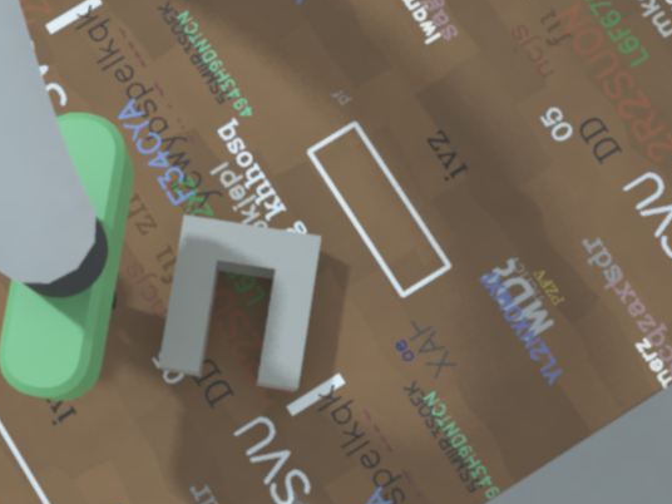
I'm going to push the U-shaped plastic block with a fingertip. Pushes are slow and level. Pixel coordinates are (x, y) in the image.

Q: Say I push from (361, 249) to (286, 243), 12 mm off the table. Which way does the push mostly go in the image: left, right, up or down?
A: left

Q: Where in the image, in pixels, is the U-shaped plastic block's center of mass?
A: (241, 296)

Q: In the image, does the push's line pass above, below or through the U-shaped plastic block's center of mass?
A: Above it

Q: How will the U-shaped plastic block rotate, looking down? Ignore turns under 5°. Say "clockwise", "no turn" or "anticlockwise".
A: anticlockwise
